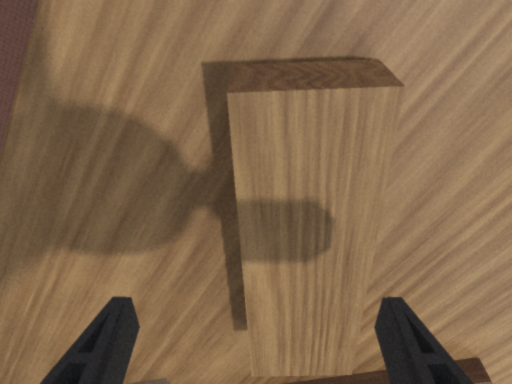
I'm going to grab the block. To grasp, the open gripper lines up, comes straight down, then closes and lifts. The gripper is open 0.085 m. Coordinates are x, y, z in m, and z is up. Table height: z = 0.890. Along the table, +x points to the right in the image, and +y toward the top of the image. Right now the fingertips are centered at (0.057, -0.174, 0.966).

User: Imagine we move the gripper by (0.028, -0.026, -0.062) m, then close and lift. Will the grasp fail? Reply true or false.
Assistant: false
